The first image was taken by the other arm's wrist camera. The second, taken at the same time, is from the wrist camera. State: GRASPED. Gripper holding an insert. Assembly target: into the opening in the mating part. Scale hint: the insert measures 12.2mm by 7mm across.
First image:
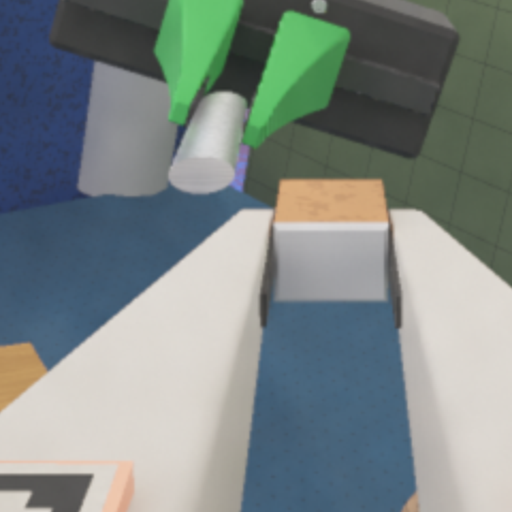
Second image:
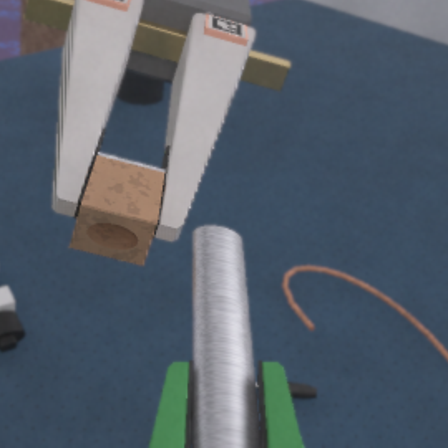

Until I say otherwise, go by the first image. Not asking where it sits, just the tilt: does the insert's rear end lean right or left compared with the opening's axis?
Left
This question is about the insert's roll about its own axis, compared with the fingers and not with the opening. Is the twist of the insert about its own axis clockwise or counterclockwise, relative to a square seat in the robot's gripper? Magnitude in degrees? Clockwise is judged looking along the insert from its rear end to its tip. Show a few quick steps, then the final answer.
Across its tip, its midline runs from (168, 176) to (234, 173)
Square in the fingers, that would run from (170, 165) to (232, 184)
So it's rolled about 20° clockwise
Answer: 20° clockwise
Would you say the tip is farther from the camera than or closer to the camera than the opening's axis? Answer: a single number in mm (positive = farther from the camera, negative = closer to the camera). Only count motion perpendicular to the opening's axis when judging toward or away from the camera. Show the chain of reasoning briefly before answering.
The first image: tip at (201, 174), opening at (331, 213)
The second image: tip at (217, 238), opening at (112, 236)
Let g be the gap along the axis, d the offset away from the first image's camera, and s the offset to the right in the first image
s ≈ -24.9 mm
In the first image it looks 7.0 mm out along the axis: 0.33 g - 0.92 d - 0.18 s = 7.0
In the second image it looks -4.5 mm out along the axis: 0.62 g + 0.78 d + 0.11 s = -4.5
Solving: g = 0.4 mm, d = -2.6 mm
Answer: -2.6
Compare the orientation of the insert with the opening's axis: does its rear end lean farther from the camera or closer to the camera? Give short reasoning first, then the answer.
Tip at (201, 174)
50 mm back along its center line: (218, 118)
If it were straight, that would be at (229, 110)
The difference has a component of 10.0 px farther from the camera
At about 4.16 px/mm, that's 10.0 / 4.16 = 2.4 mm
Its rear end leans asin(2.4 / 50) = 3° that way, so its tip points closer to the camera
Answer: Farther
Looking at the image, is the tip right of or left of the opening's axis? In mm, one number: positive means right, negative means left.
-24.9
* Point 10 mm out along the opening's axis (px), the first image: (331, 196)
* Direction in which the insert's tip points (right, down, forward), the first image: [0.05, 0.14, -0.99]
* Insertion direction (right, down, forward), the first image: [0.00, 0.18, -0.98]
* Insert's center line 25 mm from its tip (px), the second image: (221, 320)
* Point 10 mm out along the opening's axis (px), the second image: (106, 264)
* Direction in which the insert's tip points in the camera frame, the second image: [-0.03, -0.42, 0.91]
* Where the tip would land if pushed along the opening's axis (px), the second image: (217, 237)
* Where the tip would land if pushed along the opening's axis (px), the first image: (201, 175)
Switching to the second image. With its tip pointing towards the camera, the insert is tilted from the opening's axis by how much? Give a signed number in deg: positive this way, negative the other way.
3
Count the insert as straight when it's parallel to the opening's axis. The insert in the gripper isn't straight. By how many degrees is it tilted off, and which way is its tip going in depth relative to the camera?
3°, tip toward the camera
